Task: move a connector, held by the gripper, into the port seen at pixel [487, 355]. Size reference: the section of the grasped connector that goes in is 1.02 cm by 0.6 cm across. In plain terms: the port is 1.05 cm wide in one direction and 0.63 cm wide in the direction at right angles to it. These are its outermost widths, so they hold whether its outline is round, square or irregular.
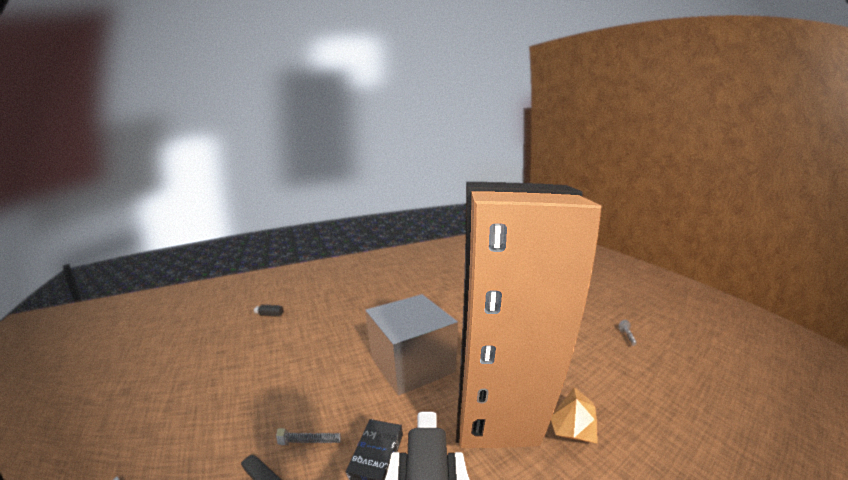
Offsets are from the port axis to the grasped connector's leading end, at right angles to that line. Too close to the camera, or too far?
Too close.
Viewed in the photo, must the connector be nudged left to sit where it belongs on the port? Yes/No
No
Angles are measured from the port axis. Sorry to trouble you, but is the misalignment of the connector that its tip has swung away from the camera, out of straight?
No
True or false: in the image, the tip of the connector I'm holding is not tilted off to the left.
False
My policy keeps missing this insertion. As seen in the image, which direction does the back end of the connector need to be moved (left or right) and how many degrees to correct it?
Left, 5.9 degrees
